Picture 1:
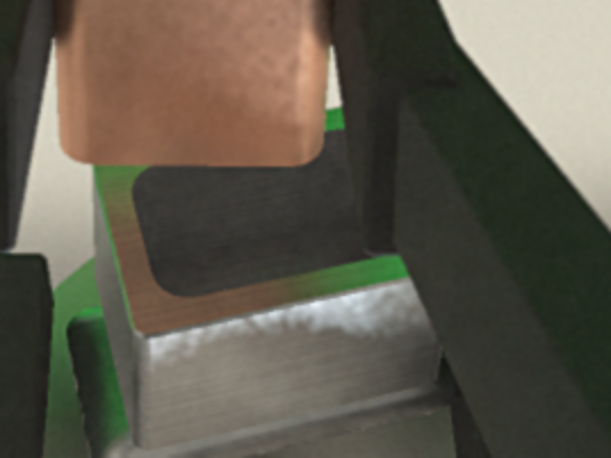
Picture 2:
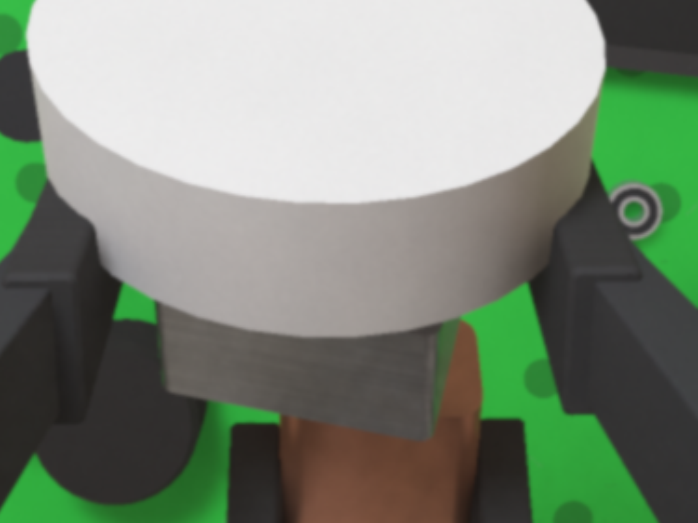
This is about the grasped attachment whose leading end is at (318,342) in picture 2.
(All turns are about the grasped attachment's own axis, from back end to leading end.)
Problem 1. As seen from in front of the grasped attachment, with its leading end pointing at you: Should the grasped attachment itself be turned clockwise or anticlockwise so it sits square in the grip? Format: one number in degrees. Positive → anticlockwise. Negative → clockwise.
-14
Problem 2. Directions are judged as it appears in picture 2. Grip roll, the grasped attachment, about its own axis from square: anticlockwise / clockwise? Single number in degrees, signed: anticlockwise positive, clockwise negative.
-14
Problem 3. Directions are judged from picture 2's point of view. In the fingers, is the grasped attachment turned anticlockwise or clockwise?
clockwise
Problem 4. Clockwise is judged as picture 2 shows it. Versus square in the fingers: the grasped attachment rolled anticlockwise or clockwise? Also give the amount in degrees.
clockwise, 14°
